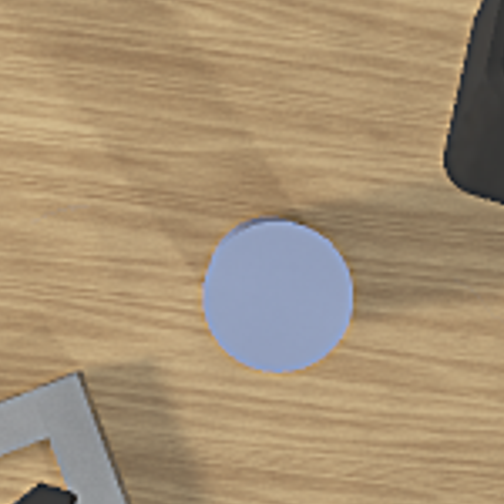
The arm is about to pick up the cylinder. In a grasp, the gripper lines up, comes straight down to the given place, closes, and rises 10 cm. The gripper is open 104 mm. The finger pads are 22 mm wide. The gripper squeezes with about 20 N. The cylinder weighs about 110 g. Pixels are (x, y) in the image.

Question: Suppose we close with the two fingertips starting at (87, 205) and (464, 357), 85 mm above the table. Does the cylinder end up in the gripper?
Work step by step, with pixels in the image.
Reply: Way in: clear.
The fingers overlap it by 28 mm from their tips.
Width at the pads: 35 mm
Once gripped, the pads press on it head-on.
Weight: about 110 g
Center of mass: (272, 285), 2 mm horizontally from the middle of where it's gripped
The pads can hold that.
Answer: Yes.
